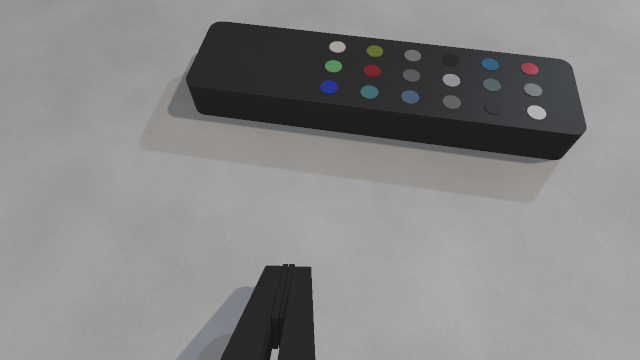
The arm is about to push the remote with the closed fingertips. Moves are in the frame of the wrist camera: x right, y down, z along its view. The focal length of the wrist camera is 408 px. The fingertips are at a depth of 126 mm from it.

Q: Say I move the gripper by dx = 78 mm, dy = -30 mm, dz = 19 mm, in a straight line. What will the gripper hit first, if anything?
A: Nothing

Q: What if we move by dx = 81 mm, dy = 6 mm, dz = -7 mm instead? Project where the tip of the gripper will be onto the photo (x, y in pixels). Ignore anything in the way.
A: [565, 305]

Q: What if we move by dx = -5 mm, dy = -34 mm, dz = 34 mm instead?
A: [282, 169]
